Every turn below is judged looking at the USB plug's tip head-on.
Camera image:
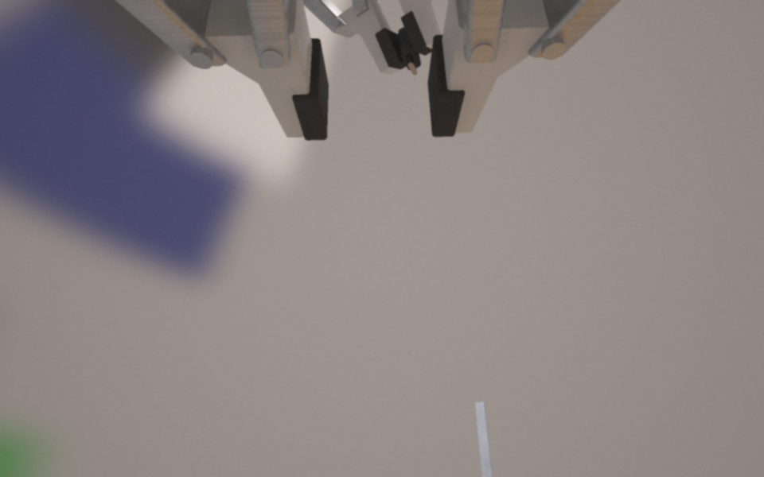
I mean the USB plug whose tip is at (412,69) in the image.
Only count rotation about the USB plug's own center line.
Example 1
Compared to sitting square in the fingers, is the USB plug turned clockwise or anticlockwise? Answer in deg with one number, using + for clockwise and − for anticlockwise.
+6.5
